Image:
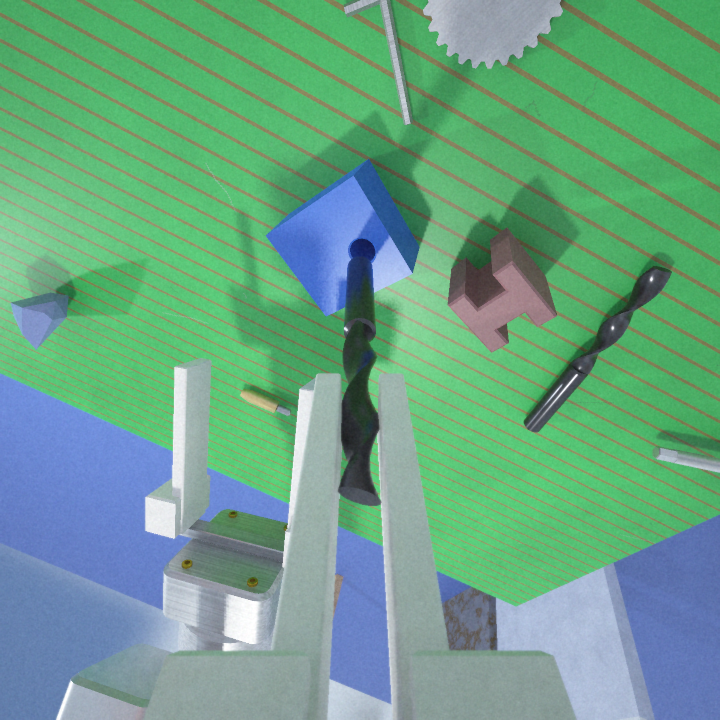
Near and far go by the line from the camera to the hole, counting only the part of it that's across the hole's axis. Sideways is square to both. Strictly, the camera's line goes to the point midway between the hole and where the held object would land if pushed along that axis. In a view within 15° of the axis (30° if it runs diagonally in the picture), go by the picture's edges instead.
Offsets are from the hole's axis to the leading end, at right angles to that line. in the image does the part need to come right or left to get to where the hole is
left

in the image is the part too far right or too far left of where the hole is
too far right

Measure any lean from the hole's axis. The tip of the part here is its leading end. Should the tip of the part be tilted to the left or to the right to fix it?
The tip should be tilted to the right.

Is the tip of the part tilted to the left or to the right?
The tip is tilted to the left.

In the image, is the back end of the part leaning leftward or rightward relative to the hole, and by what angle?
Rightward, 11°

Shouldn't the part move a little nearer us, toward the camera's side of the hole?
Yes

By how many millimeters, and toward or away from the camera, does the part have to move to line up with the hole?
2.2 mm toward the camera.

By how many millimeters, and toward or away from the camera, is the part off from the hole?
2.2 mm away from the camera.
